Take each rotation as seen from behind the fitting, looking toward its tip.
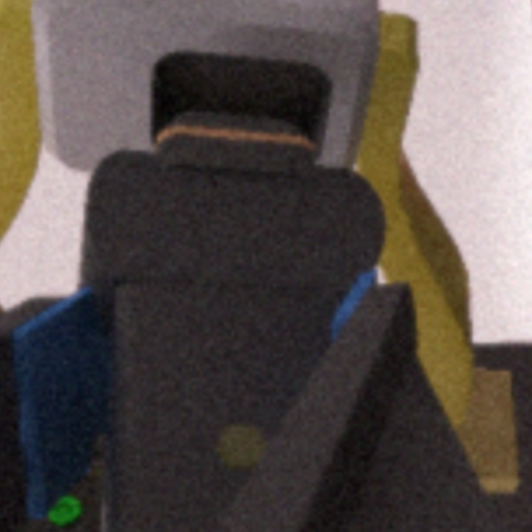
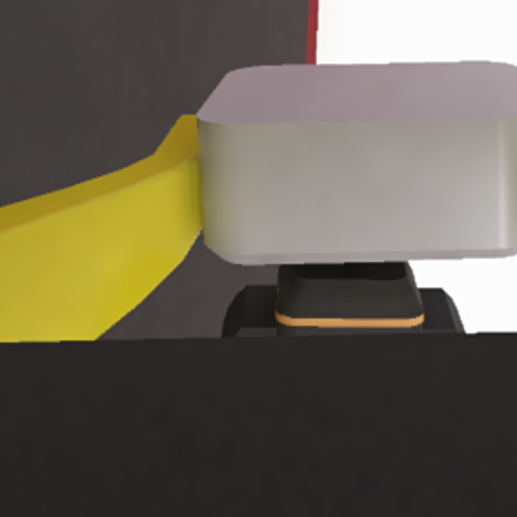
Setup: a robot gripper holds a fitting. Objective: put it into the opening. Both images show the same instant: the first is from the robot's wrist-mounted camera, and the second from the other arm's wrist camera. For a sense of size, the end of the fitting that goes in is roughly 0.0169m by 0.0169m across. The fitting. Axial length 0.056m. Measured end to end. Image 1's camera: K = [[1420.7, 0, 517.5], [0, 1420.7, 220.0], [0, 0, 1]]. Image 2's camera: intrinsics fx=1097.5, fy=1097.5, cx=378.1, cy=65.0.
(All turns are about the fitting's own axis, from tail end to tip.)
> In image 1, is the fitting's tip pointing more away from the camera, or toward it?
away

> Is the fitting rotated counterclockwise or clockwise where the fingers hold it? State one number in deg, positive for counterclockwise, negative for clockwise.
-19
